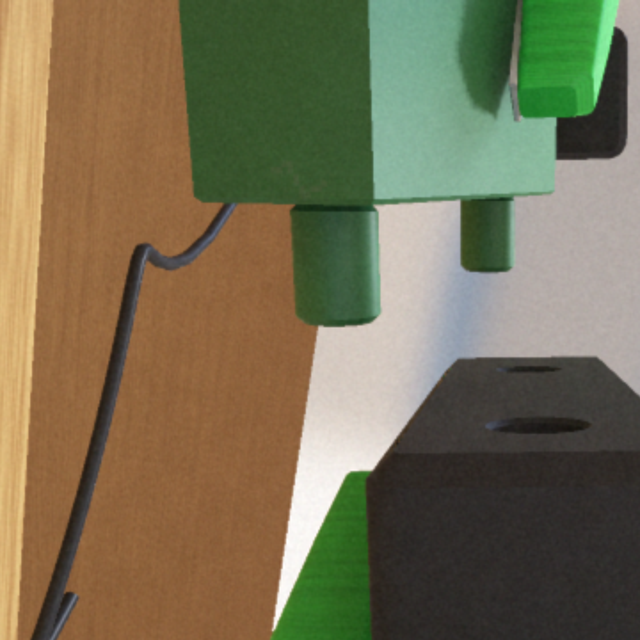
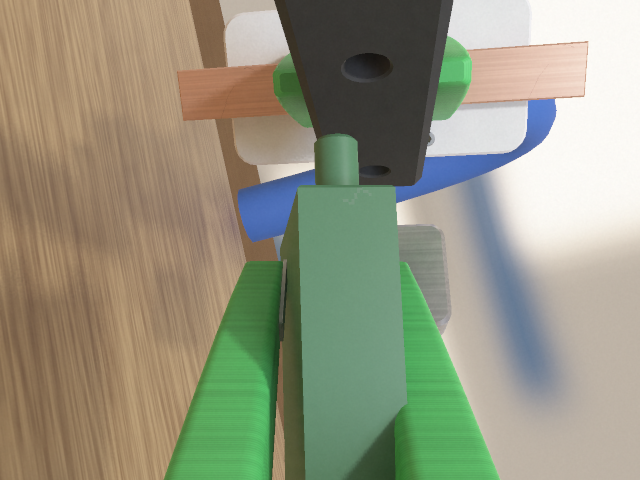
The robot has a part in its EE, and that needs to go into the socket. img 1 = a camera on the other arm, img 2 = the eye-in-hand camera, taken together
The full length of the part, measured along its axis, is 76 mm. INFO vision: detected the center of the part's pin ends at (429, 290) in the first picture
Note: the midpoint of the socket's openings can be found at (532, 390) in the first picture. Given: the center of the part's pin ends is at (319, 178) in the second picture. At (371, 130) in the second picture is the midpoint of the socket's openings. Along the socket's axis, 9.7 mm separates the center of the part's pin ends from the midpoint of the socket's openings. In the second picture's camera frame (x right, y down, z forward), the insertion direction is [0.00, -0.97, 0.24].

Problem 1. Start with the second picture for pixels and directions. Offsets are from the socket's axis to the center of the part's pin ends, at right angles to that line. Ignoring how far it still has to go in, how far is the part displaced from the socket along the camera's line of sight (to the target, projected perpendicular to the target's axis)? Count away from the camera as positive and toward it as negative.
-0.7 mm
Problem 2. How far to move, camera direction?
0.7 mm away from the camera.
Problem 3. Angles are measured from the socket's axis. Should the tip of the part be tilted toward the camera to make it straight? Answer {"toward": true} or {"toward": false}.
{"toward": false}
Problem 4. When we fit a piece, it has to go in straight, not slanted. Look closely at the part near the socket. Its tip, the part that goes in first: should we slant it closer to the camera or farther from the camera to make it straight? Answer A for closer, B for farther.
B
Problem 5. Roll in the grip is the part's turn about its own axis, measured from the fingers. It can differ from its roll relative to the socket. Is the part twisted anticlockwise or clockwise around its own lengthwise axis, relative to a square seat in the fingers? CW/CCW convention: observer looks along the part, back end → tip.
Clockwise
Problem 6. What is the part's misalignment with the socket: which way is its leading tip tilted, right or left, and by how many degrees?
Left, 1.7 degrees
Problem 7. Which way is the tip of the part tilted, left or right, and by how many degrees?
Left, 1.7 degrees
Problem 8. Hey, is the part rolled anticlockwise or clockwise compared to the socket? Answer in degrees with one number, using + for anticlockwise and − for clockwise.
-13.7
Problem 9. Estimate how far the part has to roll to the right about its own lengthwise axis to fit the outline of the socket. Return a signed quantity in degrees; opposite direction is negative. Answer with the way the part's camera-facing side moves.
-13.7
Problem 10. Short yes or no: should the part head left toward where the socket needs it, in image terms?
No
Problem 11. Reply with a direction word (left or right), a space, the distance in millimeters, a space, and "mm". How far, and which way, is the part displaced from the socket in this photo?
left 9.9 mm
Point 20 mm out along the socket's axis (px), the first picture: (530, 178)
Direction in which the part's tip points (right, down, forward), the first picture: [-0.01, 0.97, 0.26]
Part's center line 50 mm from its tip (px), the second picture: (328, 460)
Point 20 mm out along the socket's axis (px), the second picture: (373, 232)
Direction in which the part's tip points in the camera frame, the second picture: [-0.03, -0.99, 0.14]
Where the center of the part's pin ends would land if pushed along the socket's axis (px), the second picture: (319, 130)
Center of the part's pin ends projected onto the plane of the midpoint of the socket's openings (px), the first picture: (432, 390)
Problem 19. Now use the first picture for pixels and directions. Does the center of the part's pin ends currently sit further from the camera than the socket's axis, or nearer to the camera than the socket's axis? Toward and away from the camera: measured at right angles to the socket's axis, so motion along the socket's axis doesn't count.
Further
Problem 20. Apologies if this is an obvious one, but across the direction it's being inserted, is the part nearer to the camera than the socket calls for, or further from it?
further
